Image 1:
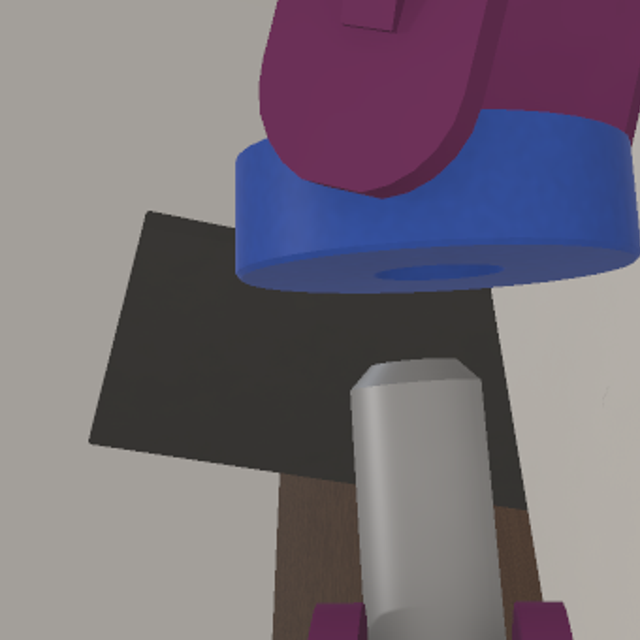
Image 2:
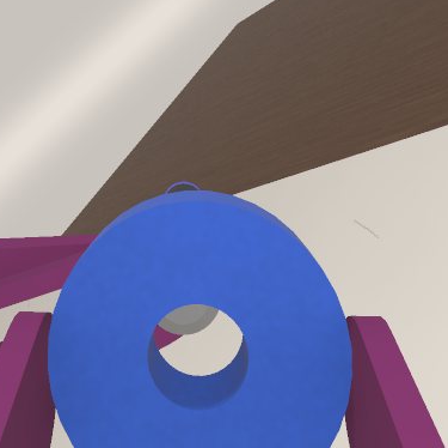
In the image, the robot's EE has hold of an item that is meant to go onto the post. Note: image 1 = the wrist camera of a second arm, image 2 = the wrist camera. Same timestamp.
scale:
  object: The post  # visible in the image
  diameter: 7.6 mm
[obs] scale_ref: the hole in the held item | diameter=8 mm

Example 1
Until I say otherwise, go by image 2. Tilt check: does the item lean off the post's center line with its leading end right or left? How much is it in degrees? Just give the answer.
Right, 1°
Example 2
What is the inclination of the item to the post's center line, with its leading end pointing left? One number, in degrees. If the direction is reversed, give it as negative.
-1
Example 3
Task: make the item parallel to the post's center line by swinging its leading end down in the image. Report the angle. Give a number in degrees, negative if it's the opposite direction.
3
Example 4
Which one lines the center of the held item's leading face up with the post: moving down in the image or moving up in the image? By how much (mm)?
Up, 1.5 mm
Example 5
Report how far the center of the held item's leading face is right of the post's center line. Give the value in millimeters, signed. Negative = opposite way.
1.3
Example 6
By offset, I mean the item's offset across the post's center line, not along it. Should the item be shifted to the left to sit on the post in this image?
Yes
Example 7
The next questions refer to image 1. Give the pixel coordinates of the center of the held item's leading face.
[438, 272]
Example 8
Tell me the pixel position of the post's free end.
[414, 363]
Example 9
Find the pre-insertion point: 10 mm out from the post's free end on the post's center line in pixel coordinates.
[400, 194]
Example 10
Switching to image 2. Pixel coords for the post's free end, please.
[183, 297]
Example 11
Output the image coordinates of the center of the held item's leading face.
[198, 328]
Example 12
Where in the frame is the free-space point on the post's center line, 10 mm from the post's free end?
[182, 325]
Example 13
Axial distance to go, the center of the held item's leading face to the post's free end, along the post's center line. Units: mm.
5.2 mm
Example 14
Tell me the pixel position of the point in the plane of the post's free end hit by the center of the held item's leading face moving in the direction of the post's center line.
[196, 313]
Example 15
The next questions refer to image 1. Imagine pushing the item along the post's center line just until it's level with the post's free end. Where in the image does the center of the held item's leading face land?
[446, 361]
